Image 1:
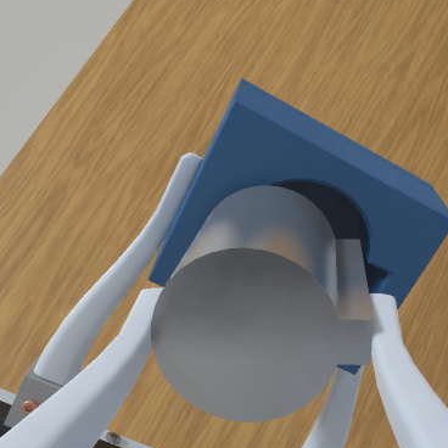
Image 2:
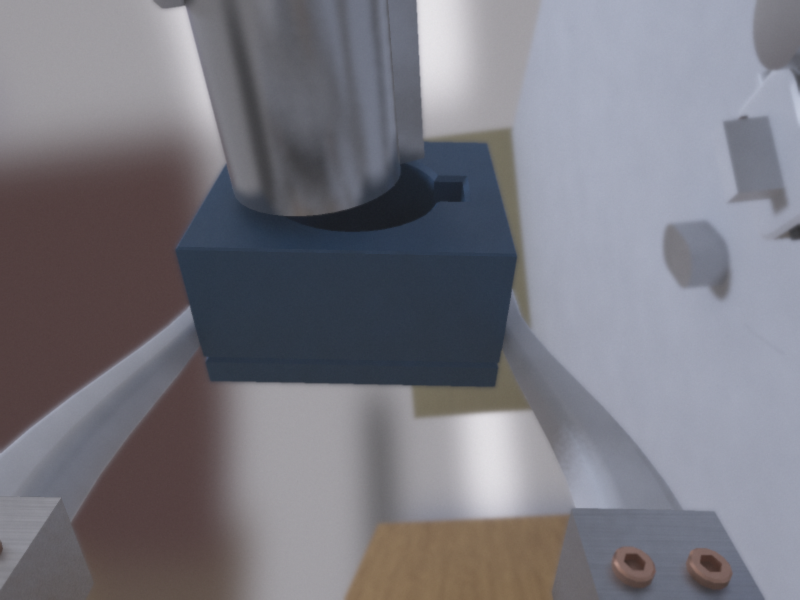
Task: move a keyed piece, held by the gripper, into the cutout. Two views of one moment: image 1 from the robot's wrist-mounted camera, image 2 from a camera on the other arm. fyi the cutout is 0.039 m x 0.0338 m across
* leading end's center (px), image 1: (267, 254)
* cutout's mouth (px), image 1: (300, 251)
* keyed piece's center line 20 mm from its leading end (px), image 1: (260, 282)
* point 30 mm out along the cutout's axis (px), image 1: (305, 303)
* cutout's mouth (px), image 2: (356, 186)
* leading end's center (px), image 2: (317, 176)
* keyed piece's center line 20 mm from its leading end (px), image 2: (300, 70)
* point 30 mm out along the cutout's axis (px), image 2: (350, 28)
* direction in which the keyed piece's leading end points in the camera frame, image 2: [0.07, 0.81, 0.59]
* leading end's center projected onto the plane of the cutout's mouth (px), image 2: (319, 193)
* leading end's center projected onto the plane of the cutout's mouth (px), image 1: (268, 249)

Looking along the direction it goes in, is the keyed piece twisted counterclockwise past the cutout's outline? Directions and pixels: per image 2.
Yes.

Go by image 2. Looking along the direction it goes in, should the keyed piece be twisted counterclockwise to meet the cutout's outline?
No.

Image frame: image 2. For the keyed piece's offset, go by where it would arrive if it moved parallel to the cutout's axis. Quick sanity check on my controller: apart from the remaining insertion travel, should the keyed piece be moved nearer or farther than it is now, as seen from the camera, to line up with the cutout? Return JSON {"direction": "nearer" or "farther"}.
{"direction": "farther"}

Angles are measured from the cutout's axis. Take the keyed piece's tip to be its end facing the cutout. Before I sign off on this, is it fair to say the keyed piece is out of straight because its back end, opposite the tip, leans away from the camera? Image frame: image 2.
Yes

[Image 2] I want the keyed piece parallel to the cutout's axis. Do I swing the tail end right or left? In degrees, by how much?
5° right

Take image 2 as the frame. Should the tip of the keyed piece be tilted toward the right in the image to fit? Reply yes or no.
no

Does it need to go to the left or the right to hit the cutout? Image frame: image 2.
right

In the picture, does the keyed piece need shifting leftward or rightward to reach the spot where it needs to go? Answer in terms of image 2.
It needs shifting rightward.

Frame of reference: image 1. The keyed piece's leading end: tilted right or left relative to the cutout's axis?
right

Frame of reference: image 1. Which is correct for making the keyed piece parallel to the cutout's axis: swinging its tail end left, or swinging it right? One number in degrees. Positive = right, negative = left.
+3

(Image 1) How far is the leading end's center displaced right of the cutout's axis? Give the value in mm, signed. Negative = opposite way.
-7.9

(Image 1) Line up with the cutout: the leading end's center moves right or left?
right
